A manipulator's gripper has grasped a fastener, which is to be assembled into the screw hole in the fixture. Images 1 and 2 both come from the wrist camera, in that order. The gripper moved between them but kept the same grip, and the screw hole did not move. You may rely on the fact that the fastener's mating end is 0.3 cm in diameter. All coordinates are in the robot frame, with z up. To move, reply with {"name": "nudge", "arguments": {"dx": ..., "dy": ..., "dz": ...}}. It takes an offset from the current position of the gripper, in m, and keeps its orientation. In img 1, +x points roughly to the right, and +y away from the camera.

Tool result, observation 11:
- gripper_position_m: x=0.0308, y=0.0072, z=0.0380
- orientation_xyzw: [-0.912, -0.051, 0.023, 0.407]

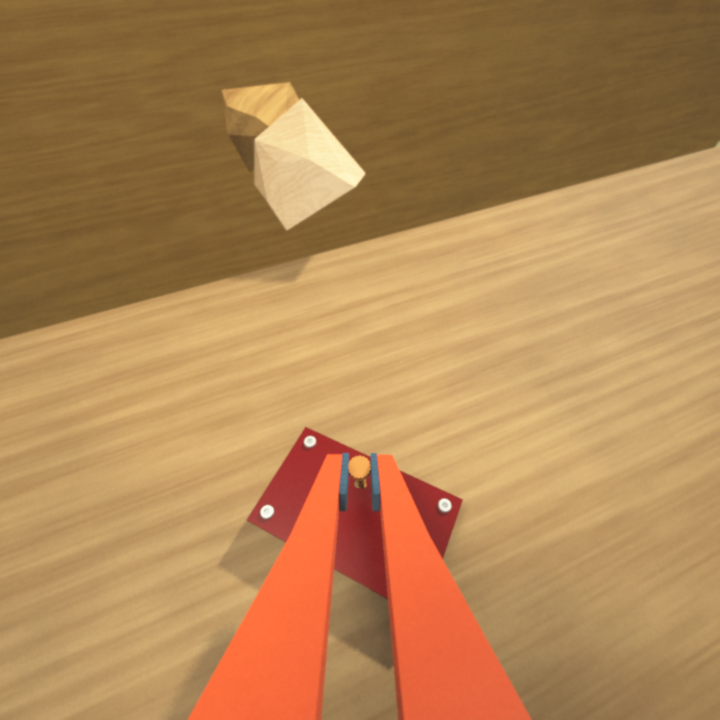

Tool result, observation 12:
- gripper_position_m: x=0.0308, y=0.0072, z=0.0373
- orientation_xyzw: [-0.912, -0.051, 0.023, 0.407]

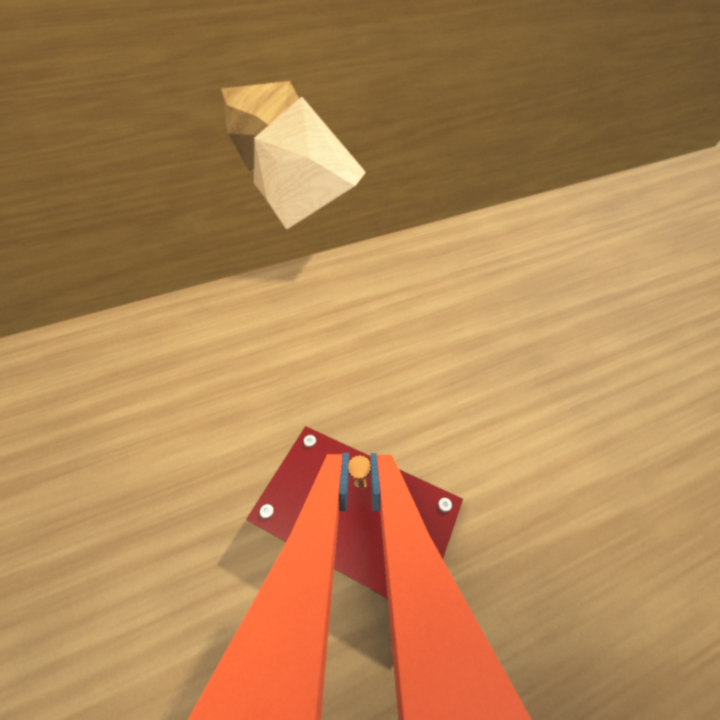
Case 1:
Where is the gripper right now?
x=0.0308, y=0.0072, z=0.0373

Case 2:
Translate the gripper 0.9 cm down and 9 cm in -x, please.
{"name": "nudge", "arguments": {"dx": -0.0900, "dy": 0.0000, "dz": -0.0090}}

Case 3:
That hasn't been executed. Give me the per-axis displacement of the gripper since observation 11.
x=0.0000, y=0.0000, z=-0.0007
